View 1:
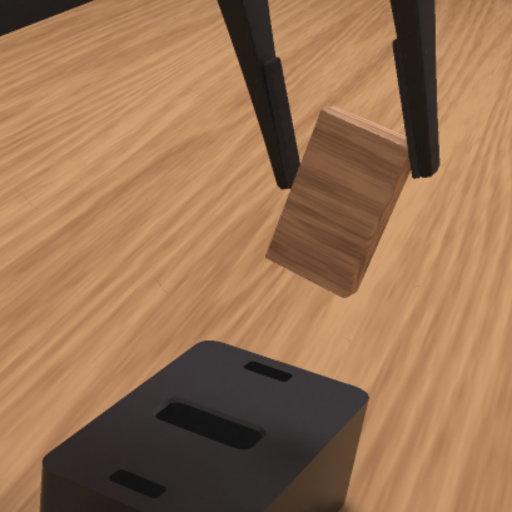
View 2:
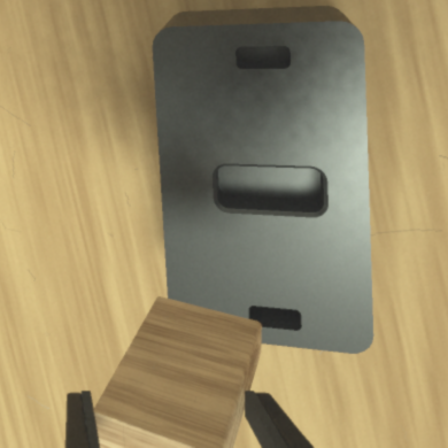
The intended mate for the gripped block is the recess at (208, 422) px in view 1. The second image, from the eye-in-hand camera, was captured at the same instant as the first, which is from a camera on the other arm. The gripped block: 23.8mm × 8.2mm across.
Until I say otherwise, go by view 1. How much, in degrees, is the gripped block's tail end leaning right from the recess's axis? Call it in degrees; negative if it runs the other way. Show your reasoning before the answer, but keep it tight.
Tip at (310, 274)
30 mm back along its center line: (355, 163)
If it were straight, that would be at (332, 158)
The difference has a component of 24.4 px right
At about 4.3 px/mm, that's 24.4 / 4.3 = 5.7 mm
Its tail end leans asin(5.7 / 30) = 11° that way, so its tip points left
Final answer: +11
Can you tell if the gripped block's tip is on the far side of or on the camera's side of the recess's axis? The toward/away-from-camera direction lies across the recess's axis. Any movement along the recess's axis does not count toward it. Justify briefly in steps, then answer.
View 1: tip at (310, 274), recess at (208, 422)
View 2: tip at (207, 324), recess at (268, 190)
Let g be the gap along the axis, d the offset away from view 1's camera, and s the offset to the right in view 1
s ≈ 19.6 mm
In view 1 it looks 41.0 mm out along the axis: 0.86 g + 0.51 d - 0.02 s = 41.0
In view 2 it looks 30.2 mm out along the axis: 0.36 g + 0.87 d + 0.34 s = 30.2
Solving: g = 42.5 mm, d = 9.5 mm
Final answer: far side
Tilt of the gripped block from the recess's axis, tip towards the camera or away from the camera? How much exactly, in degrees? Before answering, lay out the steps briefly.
If it were straight, the gripped block would be seen about 68° from end-on
It's seen about 68° from end-on
Its tail end leans 68 - 68 = 0°
Final answer: 0 deg
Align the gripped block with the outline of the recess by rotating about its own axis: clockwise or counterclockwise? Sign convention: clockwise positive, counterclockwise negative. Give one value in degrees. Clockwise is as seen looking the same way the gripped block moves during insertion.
-4
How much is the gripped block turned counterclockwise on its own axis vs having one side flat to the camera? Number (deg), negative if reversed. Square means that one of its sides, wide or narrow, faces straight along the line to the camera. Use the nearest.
-18
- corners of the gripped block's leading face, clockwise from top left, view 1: (263, 257), (278, 250), (358, 291), (344, 299)
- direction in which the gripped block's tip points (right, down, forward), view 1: [-0.22, 0.80, 0.55]
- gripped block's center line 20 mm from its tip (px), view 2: (182, 381)
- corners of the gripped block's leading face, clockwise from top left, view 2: (156, 295), (261, 322), (261, 355), (156, 326)
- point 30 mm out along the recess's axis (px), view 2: (271, 237)
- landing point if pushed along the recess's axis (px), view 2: (217, 242)
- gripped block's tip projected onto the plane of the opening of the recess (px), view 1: (283, 416)
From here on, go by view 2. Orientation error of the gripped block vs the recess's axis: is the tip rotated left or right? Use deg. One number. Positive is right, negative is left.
+10
